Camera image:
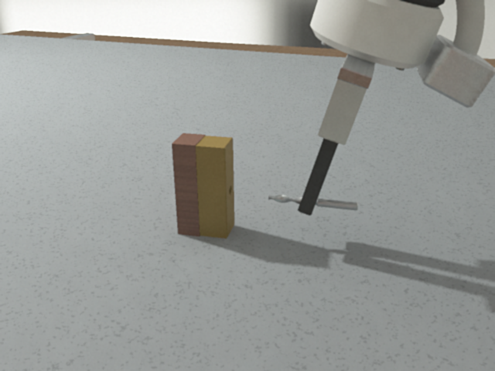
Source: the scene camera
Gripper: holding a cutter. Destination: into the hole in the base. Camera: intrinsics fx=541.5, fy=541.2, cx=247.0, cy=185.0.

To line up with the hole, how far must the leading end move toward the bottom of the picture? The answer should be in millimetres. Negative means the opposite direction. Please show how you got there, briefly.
Leading end at [268, 197], hole at [230, 190]
Gap along the axis ≈ 26.4 mm
Pushed straight in, it lands at [229, 193]
Its miss has a component of 3.2 px toward the bottom of the picture
Scale that way ≈ 1.5 px/mm
Offset = 3.2 / 1.5 = 2.1 mm
Final answer: -2.1

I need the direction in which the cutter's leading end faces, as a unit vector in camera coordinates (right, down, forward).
[-0.98, -0.10, 0.18]

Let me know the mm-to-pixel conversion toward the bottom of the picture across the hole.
1.5

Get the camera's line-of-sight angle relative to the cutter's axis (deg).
82°

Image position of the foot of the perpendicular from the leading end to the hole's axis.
[269, 194]
